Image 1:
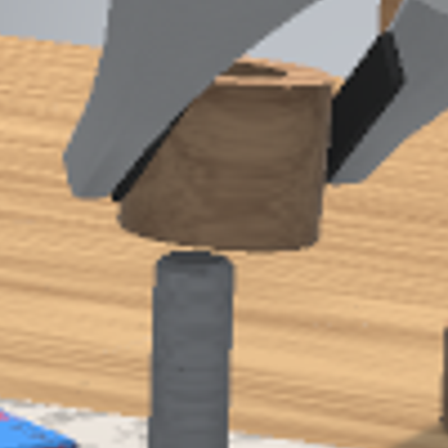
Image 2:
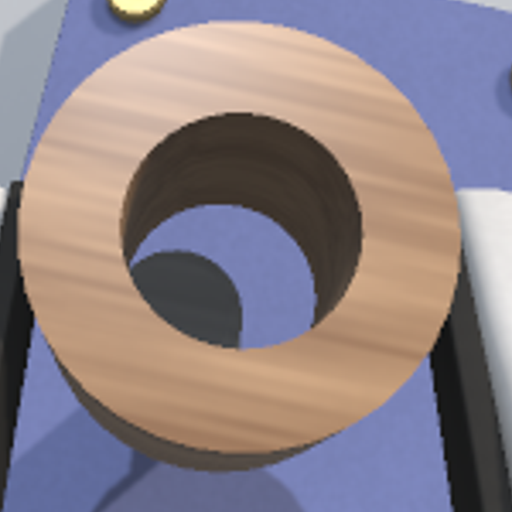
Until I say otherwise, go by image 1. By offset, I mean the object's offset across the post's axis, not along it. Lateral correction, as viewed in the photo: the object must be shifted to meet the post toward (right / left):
Left
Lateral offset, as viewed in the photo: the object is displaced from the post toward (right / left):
Right
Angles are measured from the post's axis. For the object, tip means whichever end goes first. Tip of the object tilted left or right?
Left
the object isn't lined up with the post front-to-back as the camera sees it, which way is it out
back, away from the camera
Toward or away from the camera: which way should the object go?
Toward the camera
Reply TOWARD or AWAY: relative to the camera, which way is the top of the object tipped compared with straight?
AWAY
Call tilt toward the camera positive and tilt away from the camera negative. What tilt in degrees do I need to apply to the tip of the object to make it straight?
-2.7°
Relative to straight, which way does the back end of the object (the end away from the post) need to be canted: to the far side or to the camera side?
Camera side
